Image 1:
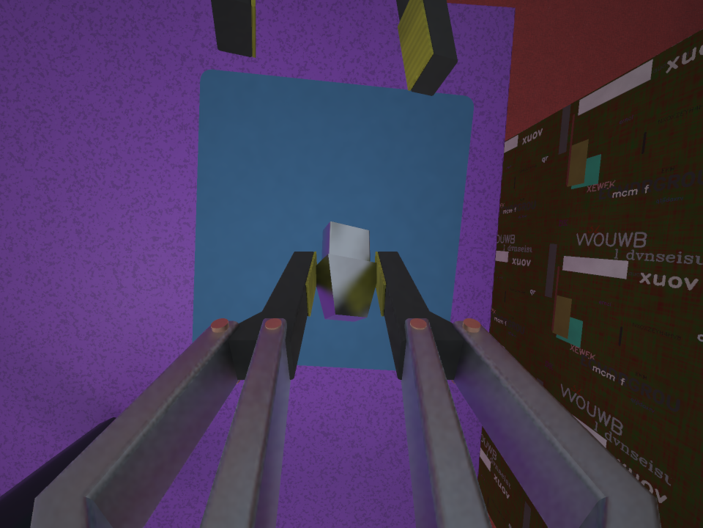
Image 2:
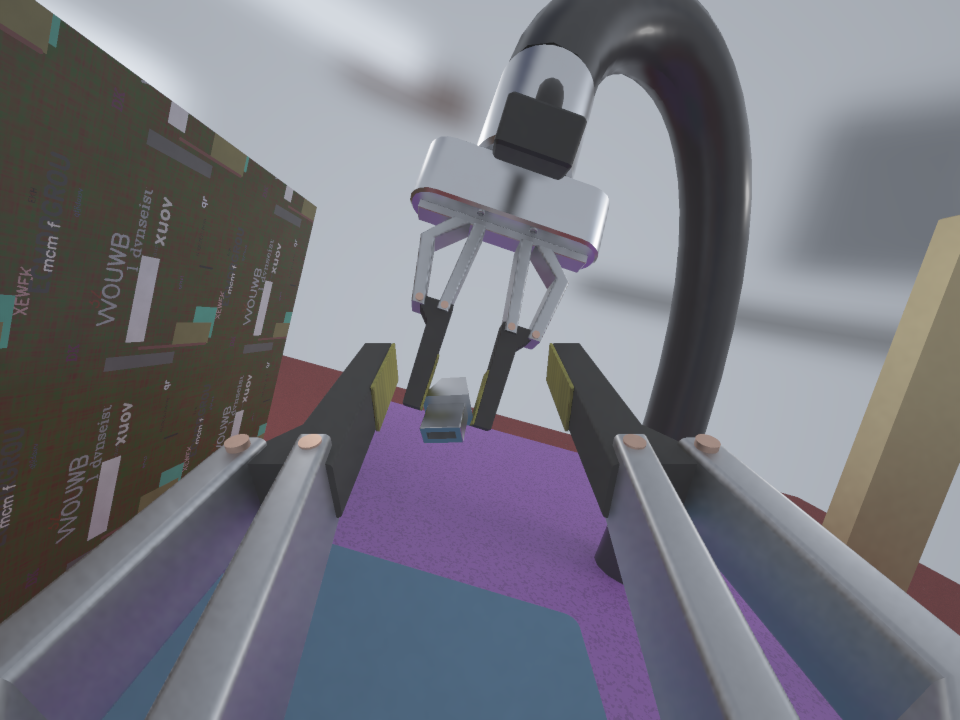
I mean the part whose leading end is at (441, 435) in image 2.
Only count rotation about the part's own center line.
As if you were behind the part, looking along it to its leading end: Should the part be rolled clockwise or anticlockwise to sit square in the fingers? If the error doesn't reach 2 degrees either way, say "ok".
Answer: Anticlockwise
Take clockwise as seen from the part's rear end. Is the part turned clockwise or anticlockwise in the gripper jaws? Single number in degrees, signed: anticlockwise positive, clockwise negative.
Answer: -25
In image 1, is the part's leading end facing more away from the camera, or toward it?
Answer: Away
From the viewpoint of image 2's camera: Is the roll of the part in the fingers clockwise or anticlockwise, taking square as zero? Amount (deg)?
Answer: 25 degrees anticlockwise
